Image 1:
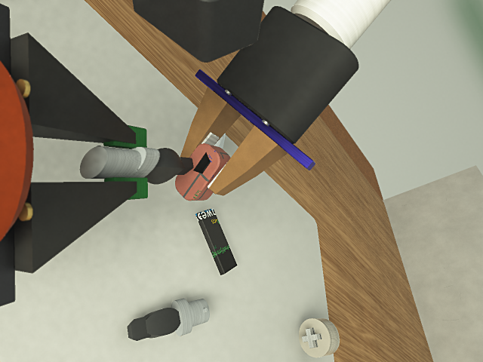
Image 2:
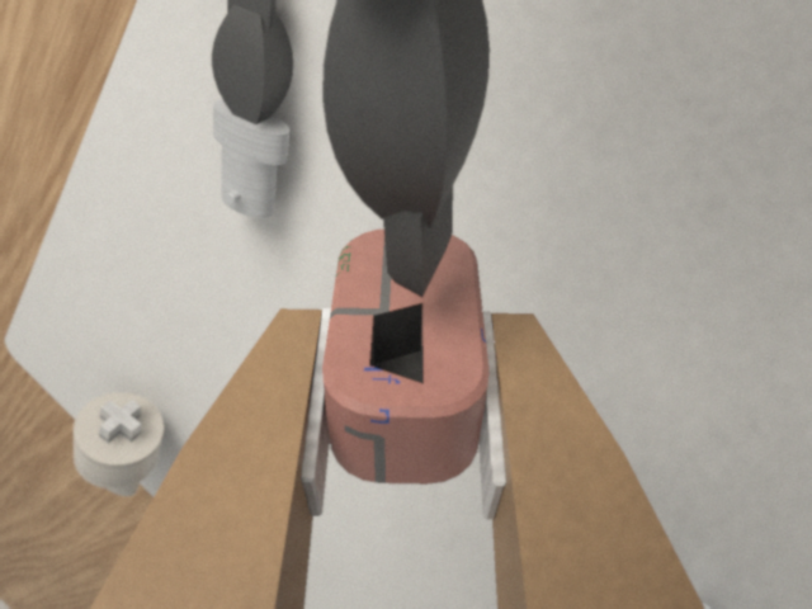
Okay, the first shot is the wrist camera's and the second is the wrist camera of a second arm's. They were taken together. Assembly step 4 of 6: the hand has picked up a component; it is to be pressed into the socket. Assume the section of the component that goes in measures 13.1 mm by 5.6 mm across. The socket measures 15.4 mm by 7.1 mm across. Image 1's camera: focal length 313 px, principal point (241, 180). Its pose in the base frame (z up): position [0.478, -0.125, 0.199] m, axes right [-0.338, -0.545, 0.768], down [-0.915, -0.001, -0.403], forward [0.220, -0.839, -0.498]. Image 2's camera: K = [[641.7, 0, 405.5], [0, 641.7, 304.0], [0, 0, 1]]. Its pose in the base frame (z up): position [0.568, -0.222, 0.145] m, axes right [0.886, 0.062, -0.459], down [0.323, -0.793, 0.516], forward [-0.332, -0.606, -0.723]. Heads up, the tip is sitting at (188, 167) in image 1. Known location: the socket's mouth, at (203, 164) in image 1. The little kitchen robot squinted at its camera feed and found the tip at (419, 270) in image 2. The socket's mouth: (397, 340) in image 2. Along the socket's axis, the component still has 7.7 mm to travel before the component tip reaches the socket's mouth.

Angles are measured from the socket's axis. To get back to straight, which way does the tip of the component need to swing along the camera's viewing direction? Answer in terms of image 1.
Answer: Toward the camera
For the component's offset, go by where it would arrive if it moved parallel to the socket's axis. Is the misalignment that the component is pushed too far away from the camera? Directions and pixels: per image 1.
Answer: Yes
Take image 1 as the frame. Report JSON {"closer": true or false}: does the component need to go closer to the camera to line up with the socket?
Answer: {"closer": true}
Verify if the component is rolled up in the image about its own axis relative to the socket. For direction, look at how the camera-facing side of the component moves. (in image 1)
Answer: No
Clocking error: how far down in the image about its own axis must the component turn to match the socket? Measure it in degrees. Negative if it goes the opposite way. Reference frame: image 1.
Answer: -18.5
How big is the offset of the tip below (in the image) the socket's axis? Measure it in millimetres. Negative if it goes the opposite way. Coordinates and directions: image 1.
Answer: 3
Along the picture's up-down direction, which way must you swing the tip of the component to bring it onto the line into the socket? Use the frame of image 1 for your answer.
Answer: Downward
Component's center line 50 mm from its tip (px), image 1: (127, 164)
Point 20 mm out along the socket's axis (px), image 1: (183, 161)
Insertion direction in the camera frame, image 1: [0.46, 0.04, 0.89]
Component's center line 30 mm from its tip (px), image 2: (410, 41)
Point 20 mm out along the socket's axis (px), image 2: (397, 218)
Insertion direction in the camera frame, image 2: [-0.01, 0.73, 0.68]
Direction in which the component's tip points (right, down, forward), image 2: [0.04, 0.75, 0.66]
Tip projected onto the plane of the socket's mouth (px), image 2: (417, 312)
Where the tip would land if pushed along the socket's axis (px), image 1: (195, 168)
